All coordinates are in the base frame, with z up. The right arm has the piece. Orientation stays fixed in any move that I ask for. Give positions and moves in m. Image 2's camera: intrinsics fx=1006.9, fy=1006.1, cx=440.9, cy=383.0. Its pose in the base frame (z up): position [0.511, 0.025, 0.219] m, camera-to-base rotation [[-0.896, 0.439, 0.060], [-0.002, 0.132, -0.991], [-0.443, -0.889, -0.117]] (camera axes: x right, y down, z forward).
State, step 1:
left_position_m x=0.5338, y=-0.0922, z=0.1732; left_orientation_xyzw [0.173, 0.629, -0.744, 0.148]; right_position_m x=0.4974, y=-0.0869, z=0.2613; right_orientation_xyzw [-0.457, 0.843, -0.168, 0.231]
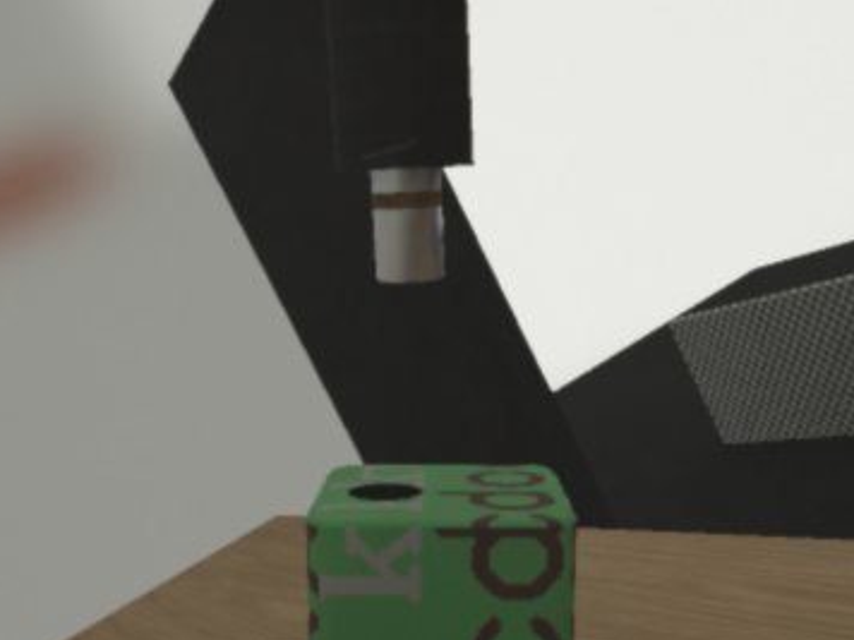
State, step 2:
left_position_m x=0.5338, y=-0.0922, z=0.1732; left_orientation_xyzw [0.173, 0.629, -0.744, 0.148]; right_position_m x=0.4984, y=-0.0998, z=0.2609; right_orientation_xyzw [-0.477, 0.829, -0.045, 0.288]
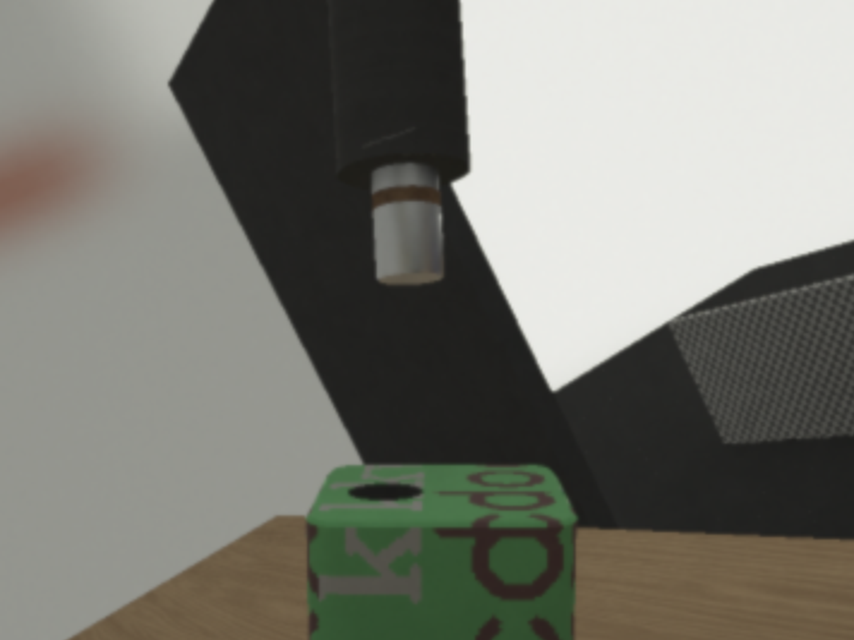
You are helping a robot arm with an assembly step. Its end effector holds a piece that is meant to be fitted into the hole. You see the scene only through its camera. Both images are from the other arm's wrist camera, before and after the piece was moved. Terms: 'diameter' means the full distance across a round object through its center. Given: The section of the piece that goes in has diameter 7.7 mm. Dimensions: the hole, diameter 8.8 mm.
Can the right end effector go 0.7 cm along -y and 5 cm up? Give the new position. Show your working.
Now at x=0.4984, y=-0.0998, z=0.2609
Move by x=0.0000, y=-0.0070, z=0.0500
x: 0.4984 + 0.0000 = 0.4984
y: -0.0998 - 0.0070 = -0.1068
z: 0.2609 + 0.0500 = 0.3109
=> x=0.4984, y=-0.1068, z=0.3109

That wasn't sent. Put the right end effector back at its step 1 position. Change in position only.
x=-0.0010, y=0.0129, z=0.0004

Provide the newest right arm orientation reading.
[-0.477, 0.829, -0.045, 0.288]
